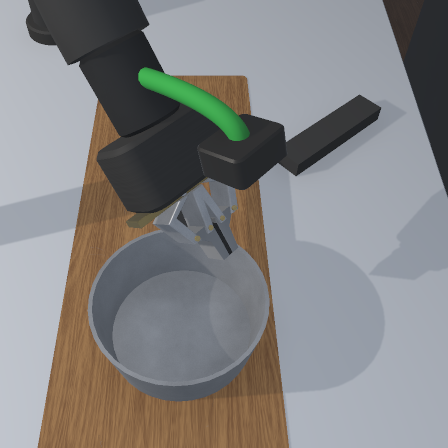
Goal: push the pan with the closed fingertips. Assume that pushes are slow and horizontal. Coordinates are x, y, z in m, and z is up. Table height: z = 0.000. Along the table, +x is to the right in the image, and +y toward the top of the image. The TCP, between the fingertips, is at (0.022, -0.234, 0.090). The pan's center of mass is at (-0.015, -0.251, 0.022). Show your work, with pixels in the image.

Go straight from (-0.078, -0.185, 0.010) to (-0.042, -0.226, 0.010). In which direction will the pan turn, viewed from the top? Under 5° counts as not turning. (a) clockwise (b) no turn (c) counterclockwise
Center of mass: (181, 309)
Path: (123, 257) to (156, 292)
Looking along the push, its line passes 0.003 m right of the center of mass.
That leaves almost no lever to turn it.
Answer: b
